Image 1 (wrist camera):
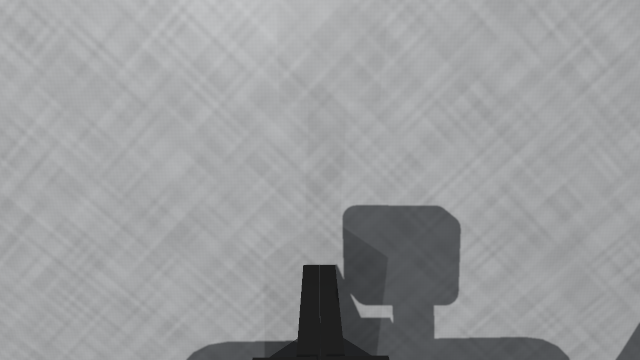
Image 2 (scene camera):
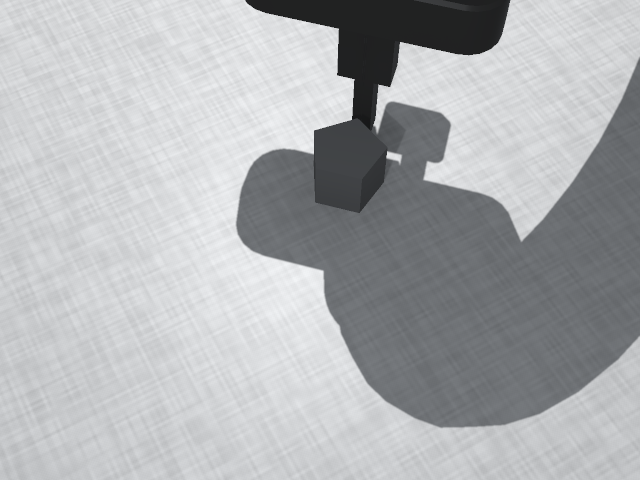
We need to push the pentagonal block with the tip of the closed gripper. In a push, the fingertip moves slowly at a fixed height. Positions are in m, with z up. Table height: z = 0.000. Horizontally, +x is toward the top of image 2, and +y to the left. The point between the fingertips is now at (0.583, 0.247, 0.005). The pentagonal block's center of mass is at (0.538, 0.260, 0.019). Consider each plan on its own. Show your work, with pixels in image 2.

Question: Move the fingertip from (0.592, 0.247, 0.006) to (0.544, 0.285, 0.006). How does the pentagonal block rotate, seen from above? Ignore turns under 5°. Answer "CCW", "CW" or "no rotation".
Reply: Center of mass: (346, 166)
Path: (362, 114) to (307, 170)
Looking along the push, its line passes 0.023 m right of the center of mass.
Pushing on the right turns it counterclockwise.
Answer: CCW

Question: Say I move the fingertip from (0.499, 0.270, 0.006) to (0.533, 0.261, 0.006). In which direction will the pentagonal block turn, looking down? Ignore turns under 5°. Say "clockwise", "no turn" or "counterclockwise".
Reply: Center of mass: (346, 166)
Path: (330, 227) to (344, 184)
Looking along the push, its line passes 0.001 m right of the center of mass.
That leaves almost no lever to turn it.
Answer: no turn

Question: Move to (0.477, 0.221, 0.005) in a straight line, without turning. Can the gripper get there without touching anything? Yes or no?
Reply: Path of the gripper's tip: (363, 126) to (408, 259)
Height above the table: 0.005 m to 0.005 m
After 0.013 m, a finger hits the pentagonal block at (357, 118).
Answer: No

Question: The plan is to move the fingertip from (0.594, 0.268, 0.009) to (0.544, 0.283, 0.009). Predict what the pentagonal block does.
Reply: Center of mass: (346, 166)
Path: (332, 108) to (310, 167)
Looking along the push, its line passes 0.024 m right of the center of mass.
Pushing on the right turns it counterclockwise.
Answer: It slides, and turns counterclockwise by about 35° (seen from above).

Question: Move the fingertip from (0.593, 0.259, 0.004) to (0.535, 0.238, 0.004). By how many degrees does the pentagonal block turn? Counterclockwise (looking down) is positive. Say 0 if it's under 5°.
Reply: Center of mass: (346, 166)
Path: (346, 114) to (379, 183)
Looking along the push, its line passes 0.020 m left of the center of mass.
Pushing on the left turns it clockwise.
Answer: -57

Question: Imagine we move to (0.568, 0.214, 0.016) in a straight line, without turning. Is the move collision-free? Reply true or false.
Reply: Path of the gripper's tip: (363, 126) to (414, 133)
Height above the table: 0.005 m to 0.016 m
Nothing is in the way.
Answer: true
